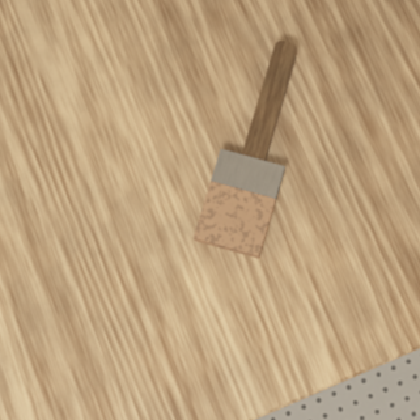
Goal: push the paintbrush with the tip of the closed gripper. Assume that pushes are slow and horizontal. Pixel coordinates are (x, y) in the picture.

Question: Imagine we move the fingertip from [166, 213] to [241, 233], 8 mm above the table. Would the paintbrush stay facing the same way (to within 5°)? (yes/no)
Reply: no

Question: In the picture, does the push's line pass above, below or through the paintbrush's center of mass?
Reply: Below it

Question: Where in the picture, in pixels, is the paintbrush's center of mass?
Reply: [251, 165]

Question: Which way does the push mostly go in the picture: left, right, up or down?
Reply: right
